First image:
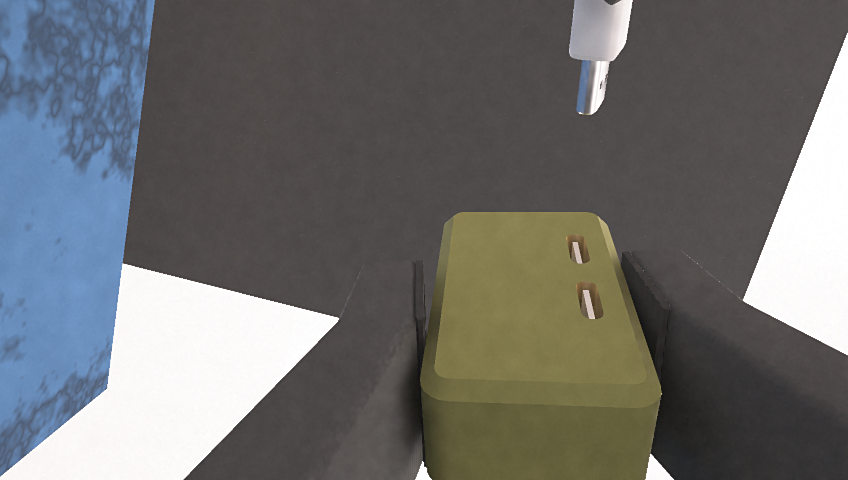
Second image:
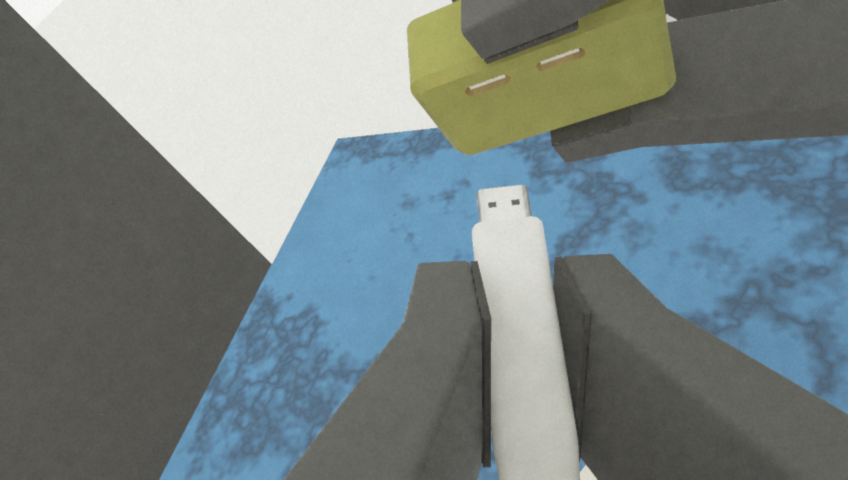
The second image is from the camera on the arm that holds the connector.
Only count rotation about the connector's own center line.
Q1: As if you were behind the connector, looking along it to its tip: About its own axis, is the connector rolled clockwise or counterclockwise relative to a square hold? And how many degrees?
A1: Counterclockwise, 6.5 degrees

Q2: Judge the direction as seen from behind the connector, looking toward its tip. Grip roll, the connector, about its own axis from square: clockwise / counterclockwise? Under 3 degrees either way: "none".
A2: Counterclockwise

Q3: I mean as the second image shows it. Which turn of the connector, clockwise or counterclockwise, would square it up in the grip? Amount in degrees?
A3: Clockwise, 6.5 degrees
